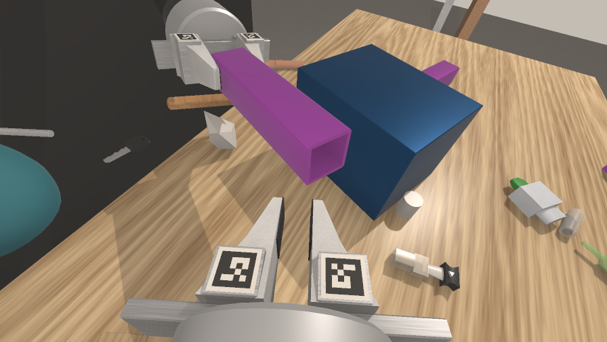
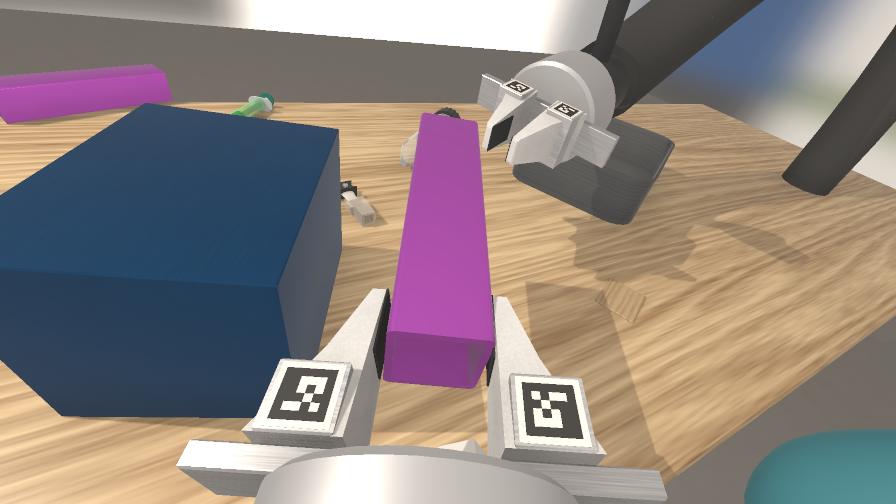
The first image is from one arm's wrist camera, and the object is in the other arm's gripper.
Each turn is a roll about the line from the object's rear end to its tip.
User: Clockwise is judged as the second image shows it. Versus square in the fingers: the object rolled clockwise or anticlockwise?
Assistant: Clockwise
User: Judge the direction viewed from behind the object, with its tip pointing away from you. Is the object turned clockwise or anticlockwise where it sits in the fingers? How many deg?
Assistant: 8 degrees clockwise
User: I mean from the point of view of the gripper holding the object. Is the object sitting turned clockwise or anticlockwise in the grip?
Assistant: Clockwise
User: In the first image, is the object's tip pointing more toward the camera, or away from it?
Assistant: Toward
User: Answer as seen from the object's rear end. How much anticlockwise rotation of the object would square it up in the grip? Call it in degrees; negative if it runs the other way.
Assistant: 8
